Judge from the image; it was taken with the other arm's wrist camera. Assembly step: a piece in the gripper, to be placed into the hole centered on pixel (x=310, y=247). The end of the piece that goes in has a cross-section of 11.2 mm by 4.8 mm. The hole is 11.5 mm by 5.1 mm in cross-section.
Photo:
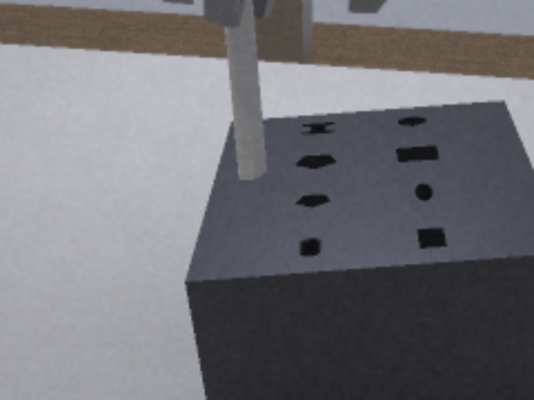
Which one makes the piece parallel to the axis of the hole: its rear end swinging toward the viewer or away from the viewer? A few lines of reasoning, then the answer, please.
If it were straight, the piece would be seen about 70° from end-on
It's seen about 77° from end-on
Its rear end leans 77 - 70 = 7° away from the viewer, so its tip points toward the viewer
Answer: toward
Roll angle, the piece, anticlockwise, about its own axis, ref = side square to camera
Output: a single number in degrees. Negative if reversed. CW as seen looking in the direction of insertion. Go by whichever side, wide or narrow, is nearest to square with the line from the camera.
-22
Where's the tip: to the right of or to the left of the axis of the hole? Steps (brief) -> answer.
Tip at [253, 174], hole at [310, 247]
Gap along the axis ≈ 25.5 mm
Pushed straight in, it lands at [265, 264]
Its miss has a component of 46.4 px to the left
Scale that way ≈ 3.7 px/mm
Offset = 46.4 / 3.7 = 12.5 mm
Answer: left
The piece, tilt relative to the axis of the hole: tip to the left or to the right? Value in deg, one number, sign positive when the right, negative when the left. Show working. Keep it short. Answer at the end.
Tip at [253, 174]
30 mm back along its center line: [242, 54]
If it were straight, that would be at [236, 57]
The difference has a component of 5.6 px to the right
At about 4.13 px/mm, that's 5.6 / 4.13 = 1.4 mm
Its rear end leans asin(1.4 / 30) = 3° that way, so its tip points to the left
Answer: -3
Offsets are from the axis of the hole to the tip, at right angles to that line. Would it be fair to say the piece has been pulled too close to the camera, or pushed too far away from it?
pulled
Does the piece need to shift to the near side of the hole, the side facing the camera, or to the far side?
far
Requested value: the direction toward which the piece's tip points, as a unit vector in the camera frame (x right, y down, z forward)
[0.04, 0.92, 0.39]
